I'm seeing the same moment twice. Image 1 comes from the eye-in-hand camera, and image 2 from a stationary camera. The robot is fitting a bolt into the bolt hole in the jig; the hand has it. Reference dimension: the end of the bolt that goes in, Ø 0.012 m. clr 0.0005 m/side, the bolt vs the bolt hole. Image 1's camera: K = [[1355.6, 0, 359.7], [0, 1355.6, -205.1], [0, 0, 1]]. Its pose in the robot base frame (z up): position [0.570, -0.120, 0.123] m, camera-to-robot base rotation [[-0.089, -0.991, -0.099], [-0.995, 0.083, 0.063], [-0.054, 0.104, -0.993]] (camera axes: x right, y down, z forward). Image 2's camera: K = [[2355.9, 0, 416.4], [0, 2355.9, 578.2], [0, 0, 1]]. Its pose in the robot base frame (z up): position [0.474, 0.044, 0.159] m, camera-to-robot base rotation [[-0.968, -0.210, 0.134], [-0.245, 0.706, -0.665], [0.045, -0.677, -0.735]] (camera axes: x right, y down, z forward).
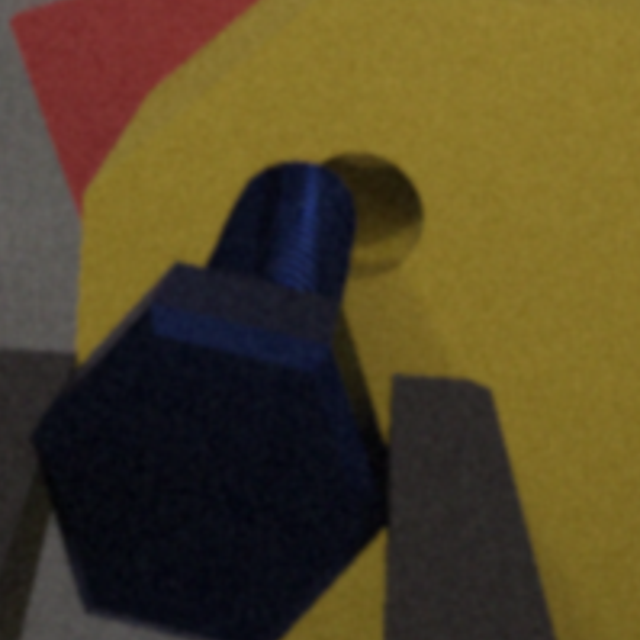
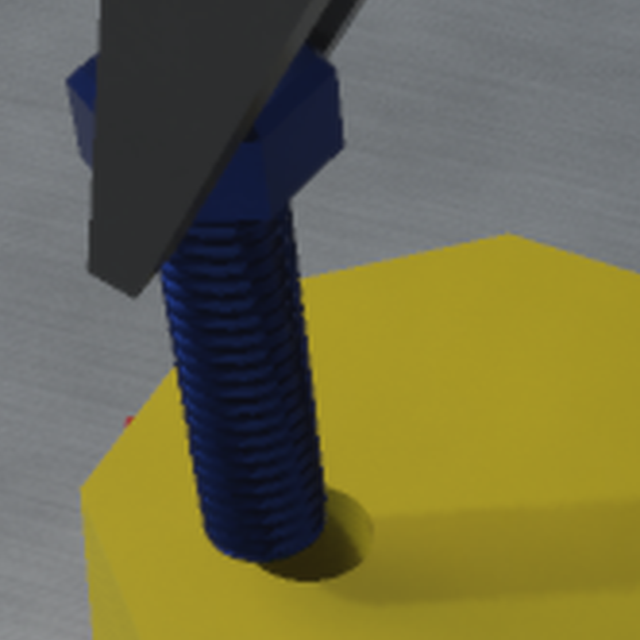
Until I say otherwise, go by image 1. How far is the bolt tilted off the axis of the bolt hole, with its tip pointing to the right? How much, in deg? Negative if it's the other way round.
1

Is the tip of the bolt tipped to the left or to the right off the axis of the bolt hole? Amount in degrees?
right, 1°

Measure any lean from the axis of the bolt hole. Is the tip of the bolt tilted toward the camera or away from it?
away

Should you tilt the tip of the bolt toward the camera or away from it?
toward
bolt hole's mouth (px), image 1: (357, 215)
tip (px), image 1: (295, 219)
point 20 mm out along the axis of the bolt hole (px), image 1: (344, 314)
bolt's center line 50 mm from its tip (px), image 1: (204, 487)
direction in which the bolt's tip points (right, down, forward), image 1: [0.06, 0.00, 1.00]
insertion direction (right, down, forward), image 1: [0.05, -0.10, 0.99]
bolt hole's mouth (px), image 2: (307, 532)
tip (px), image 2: (266, 521)
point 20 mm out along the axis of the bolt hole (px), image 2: (309, 380)
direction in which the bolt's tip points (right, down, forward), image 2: [0.06, 0.70, 0.71]
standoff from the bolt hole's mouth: 6 mm
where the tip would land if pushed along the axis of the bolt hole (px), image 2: (266, 565)
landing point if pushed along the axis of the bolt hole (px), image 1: (302, 194)

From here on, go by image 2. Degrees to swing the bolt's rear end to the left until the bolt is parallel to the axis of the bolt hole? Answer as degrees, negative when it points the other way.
-6

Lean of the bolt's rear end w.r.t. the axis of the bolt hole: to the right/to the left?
left
